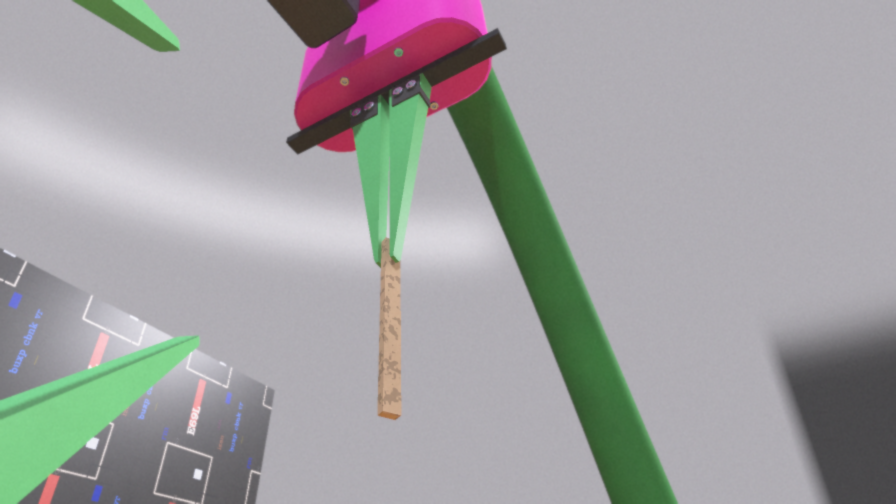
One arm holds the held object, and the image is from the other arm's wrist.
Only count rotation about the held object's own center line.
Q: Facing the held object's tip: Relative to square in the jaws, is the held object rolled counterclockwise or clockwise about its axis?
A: counterclockwise
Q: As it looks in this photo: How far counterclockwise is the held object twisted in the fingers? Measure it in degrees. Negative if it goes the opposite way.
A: 27
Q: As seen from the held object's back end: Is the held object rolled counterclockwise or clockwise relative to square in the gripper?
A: clockwise
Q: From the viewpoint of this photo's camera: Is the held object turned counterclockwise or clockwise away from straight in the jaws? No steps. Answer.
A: counterclockwise
